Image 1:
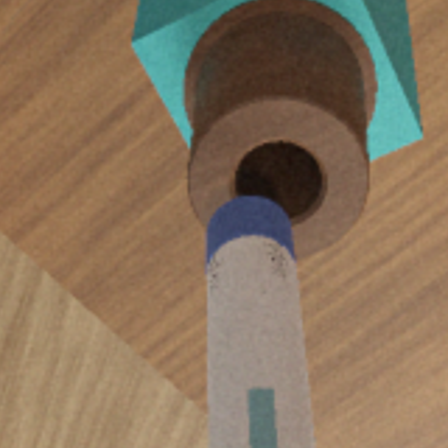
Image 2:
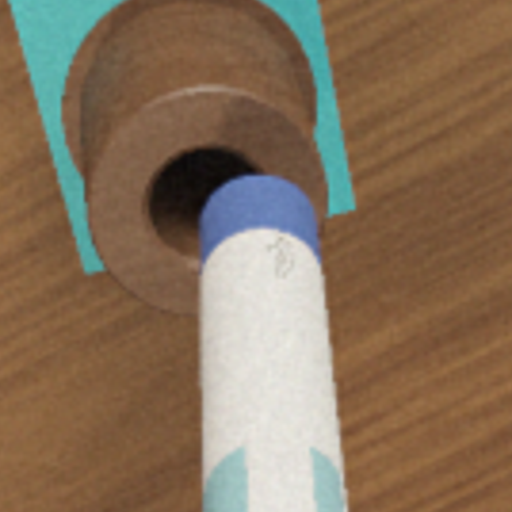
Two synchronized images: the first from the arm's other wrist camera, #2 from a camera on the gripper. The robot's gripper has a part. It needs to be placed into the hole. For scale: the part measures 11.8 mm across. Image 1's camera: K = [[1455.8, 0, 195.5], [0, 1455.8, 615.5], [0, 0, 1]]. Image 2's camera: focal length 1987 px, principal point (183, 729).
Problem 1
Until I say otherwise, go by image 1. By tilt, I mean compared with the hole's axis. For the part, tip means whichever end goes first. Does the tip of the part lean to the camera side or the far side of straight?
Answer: It leans to the far side, by 4°.
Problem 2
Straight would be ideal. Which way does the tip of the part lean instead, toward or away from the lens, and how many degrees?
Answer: Away from the lens, 4°
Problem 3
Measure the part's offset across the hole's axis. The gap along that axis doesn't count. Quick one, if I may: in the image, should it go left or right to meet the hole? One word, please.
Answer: right
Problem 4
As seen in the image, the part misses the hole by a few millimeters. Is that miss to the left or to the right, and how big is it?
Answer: To the left, 3.8 mm
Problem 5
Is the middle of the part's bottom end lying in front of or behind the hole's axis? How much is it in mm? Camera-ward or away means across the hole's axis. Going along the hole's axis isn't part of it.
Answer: behind, 2.7 mm
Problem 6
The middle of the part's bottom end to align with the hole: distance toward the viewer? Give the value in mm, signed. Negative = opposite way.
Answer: 2.7
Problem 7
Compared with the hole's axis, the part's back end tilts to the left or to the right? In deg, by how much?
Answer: right, 3°
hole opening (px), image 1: (278, 184)
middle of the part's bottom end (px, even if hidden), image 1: (248, 232)
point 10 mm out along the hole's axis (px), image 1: (277, 222)
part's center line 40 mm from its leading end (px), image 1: (258, 392)
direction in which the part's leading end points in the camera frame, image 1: [0.00, -0.66, 0.75]
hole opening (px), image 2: (207, 208)
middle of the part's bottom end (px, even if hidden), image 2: (257, 224)
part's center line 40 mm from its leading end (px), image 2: (270, 443)
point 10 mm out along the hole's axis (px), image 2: (215, 248)
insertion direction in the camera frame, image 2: [-0.07, -0.61, 0.79]
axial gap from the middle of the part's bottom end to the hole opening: 8.4 mm
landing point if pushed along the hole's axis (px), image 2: (250, 191)
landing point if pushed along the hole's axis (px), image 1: (250, 201)
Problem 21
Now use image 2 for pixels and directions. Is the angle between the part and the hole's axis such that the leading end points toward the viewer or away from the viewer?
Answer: toward
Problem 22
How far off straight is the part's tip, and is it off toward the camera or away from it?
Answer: 3°, toward the camera
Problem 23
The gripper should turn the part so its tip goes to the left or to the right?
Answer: So the tip goes to the left.
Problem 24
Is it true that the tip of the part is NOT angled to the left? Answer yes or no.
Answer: yes
